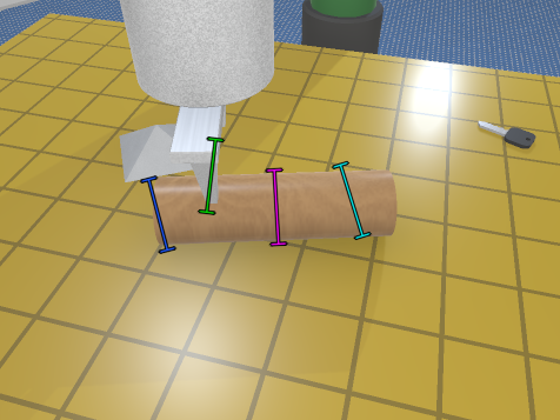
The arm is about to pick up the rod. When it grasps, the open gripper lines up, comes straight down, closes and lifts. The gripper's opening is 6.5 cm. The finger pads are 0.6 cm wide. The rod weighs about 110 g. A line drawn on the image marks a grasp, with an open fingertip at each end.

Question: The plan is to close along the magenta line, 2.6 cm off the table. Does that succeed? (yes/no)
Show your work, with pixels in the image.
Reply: Open fingertips: (274, 170) and (278, 243)
Way in: clear.
The fingers overlap it by 1.6 cm from their tips.
Width at the pads: 3.9 cm
Once gripped, the pads press on it about 15° from head-on.
Weight: about 110 g
Center of mass: (275, 206), 0.2 cm horizontally from the middle of where it's gripped
The pads can hold that.
Answer: yes
